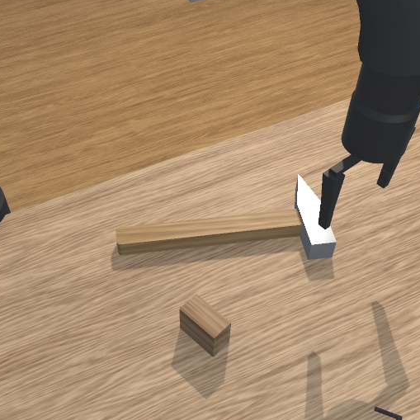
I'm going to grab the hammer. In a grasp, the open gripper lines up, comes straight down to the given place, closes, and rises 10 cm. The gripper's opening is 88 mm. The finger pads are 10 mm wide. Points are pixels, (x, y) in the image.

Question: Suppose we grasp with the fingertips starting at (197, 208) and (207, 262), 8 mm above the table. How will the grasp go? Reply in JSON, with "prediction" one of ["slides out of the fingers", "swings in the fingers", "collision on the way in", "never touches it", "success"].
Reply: {"prediction": "swings in the fingers"}
